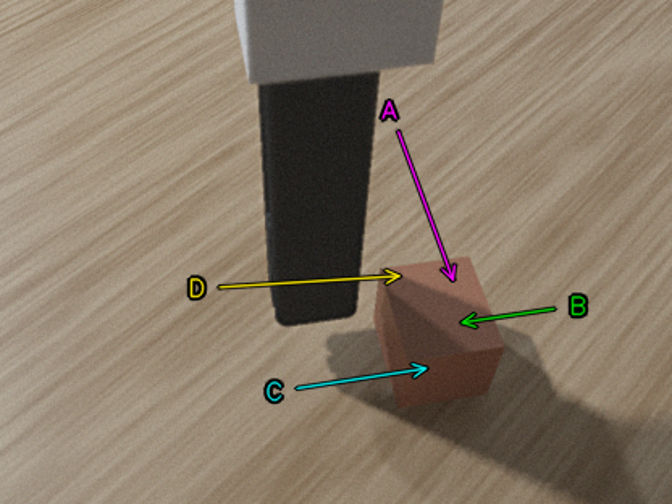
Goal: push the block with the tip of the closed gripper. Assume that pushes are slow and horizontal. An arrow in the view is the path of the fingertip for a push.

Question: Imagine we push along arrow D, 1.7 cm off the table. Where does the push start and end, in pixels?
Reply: From [219, 287] to [398, 276]

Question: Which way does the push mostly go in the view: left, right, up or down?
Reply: right

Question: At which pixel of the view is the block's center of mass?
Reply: [433, 331]

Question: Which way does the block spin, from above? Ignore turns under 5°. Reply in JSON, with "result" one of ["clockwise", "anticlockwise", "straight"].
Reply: {"result": "clockwise"}
